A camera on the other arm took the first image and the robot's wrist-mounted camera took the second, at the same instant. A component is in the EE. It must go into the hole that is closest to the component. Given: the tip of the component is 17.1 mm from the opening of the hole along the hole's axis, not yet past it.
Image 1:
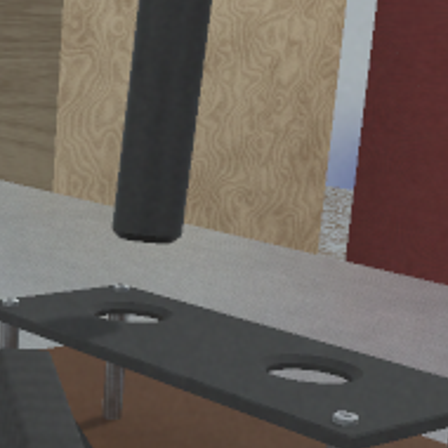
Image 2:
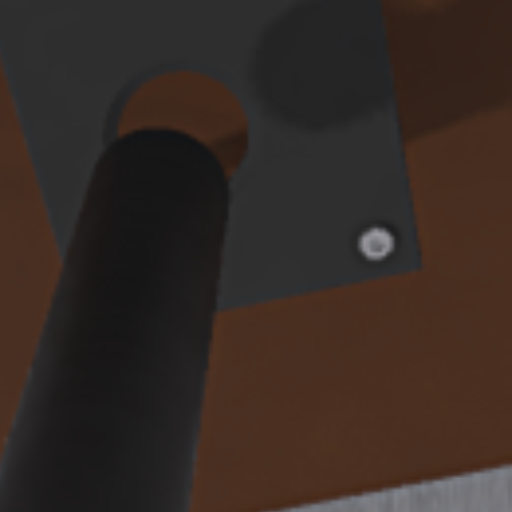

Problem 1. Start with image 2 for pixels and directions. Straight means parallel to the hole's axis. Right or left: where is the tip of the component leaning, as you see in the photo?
right

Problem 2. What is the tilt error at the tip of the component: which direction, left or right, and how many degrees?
Right, 4°

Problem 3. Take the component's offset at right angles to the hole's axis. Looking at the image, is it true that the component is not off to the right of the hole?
Yes

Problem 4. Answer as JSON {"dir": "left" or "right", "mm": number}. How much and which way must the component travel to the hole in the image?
{"dir": "right", "mm": 3}

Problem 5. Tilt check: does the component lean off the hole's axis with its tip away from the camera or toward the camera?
Toward
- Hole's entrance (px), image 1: [129, 311]
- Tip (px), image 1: [145, 239]
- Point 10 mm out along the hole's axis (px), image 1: [132, 270]
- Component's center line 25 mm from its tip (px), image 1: [159, 131]
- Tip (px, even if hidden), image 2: [161, 188]
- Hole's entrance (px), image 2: [183, 140]
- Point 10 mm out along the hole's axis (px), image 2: [183, 169]
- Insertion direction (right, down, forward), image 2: [-0.03, -0.55, 0.83]
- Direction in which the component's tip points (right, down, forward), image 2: [0.05, -0.59, 0.81]
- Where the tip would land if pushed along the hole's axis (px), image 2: [163, 137]
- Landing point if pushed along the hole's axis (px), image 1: [140, 311]
